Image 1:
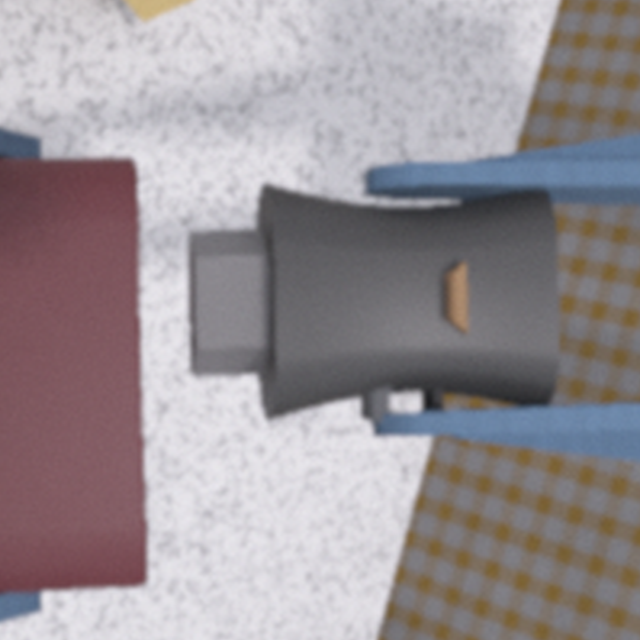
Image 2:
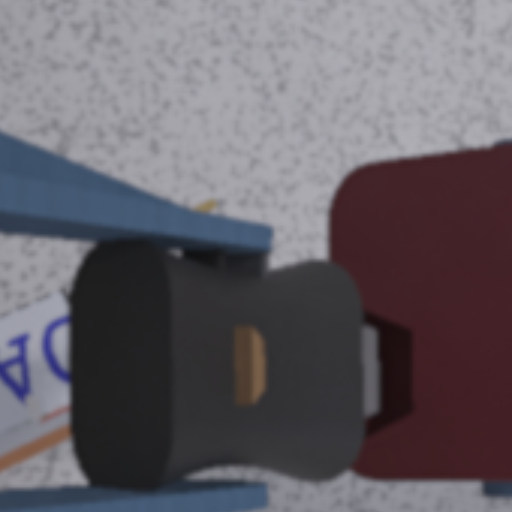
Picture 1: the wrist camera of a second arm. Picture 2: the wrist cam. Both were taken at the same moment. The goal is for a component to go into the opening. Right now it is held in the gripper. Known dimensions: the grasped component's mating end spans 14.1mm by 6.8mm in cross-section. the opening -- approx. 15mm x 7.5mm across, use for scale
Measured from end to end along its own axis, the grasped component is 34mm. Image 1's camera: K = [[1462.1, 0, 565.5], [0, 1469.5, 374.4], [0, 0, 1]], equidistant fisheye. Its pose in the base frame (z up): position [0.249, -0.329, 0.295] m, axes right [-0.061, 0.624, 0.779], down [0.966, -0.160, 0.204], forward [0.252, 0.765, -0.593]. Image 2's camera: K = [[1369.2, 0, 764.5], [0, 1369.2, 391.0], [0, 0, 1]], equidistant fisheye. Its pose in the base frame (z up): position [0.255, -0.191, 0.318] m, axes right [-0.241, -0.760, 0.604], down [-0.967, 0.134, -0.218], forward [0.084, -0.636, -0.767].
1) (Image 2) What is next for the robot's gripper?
It's lined up and straight, so push it straight in.
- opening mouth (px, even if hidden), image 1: [127, 304]
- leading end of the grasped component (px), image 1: [191, 303]
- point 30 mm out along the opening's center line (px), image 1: [435, 298]
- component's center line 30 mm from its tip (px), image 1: [495, 298]
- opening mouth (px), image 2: [384, 372]
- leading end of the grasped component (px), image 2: [352, 371]
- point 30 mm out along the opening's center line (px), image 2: [198, 368]
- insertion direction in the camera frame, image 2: [0.33, 0.00, 0.94]
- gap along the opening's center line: 6 mm
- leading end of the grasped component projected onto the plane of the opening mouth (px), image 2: [385, 372]
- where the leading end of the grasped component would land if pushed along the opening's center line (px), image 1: [127, 304]
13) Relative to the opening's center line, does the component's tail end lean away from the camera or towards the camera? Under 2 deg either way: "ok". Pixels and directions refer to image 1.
ok
